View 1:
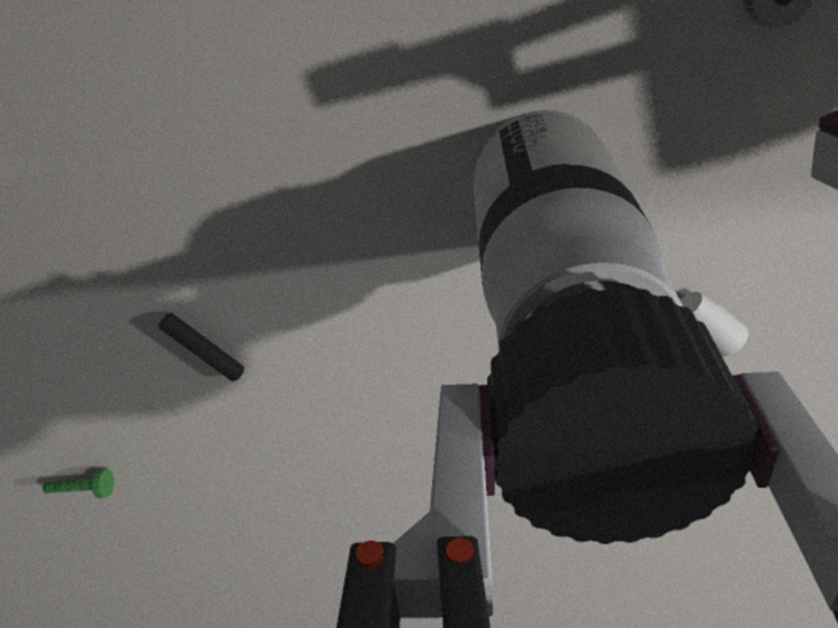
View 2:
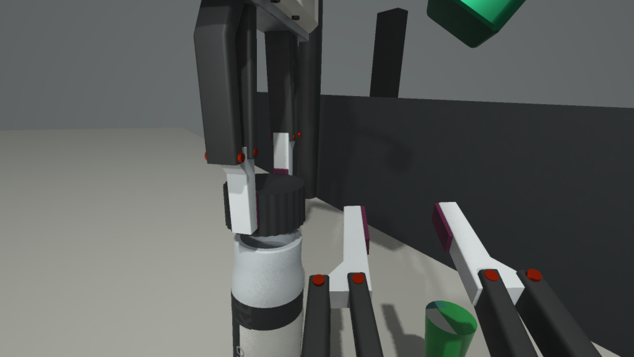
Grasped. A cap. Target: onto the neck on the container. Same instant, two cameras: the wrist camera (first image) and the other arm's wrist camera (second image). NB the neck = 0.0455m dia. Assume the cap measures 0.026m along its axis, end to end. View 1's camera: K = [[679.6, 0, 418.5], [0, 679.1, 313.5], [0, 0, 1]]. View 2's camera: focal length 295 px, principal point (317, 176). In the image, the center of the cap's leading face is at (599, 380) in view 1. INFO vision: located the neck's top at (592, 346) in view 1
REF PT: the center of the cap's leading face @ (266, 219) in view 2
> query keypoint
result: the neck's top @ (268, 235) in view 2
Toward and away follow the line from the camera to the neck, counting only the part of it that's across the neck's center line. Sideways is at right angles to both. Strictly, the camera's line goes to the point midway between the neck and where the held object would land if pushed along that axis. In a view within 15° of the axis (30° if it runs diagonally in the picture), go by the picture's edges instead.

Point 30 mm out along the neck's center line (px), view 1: (618, 431)
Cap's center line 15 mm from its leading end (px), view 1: (612, 426)
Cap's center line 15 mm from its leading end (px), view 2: (265, 198)
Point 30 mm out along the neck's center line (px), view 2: (268, 192)
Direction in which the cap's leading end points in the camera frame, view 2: [-0.01, 0.97, 0.25]
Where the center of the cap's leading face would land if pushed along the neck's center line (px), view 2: (266, 234)
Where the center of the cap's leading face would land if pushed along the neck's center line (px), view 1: (591, 352)

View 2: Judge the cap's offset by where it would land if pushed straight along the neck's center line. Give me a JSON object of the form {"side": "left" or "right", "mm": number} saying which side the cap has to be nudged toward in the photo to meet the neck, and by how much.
{"side": "right", "mm": 1.5}

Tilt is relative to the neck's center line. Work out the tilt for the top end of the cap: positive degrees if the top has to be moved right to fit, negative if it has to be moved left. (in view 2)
+2°

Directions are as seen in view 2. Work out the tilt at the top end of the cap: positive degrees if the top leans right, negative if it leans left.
-2°

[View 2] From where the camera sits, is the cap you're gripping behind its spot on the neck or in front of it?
Behind

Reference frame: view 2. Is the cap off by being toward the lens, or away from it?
Away from the lens, 0.8 mm.
